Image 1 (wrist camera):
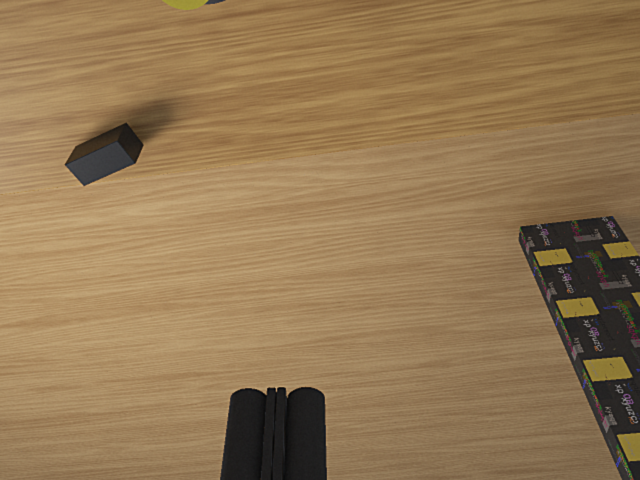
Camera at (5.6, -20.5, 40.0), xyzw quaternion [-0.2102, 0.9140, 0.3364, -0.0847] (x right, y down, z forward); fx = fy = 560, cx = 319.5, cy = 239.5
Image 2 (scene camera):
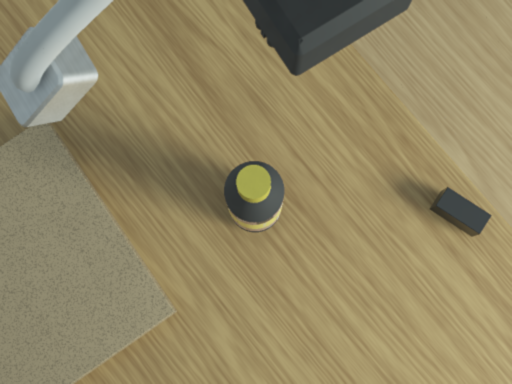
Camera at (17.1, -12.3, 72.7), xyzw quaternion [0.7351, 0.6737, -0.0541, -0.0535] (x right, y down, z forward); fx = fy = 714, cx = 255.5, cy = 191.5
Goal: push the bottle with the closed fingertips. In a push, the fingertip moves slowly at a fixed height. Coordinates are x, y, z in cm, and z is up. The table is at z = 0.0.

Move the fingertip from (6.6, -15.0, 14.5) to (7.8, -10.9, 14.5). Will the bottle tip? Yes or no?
Yes
